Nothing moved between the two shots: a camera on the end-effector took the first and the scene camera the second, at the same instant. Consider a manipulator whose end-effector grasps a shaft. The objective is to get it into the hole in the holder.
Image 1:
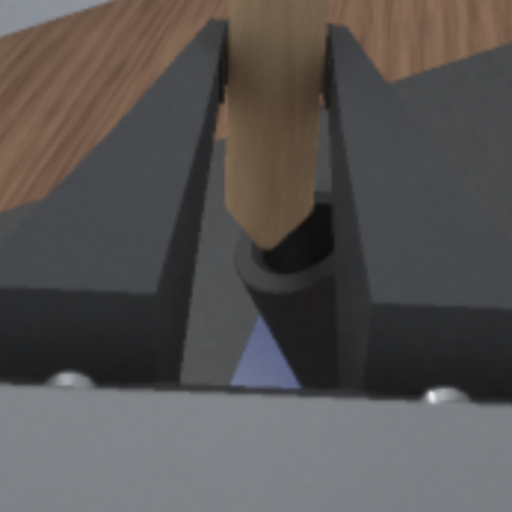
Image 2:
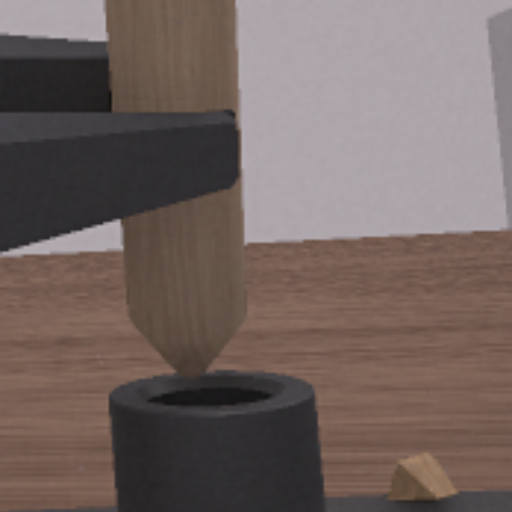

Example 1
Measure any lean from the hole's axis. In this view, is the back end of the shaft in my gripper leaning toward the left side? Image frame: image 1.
No

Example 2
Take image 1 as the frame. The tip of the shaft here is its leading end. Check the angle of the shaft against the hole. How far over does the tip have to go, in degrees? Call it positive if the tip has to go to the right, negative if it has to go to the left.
+23.5°

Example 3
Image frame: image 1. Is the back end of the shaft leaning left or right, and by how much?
Right, 23.5°

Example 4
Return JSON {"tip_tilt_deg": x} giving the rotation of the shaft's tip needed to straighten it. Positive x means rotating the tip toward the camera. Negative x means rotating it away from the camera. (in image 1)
{"tip_tilt_deg": 10.0}

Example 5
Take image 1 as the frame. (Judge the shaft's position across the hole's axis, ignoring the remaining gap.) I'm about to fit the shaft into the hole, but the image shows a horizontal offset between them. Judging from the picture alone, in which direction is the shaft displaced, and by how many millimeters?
Left, 7.2 mm.
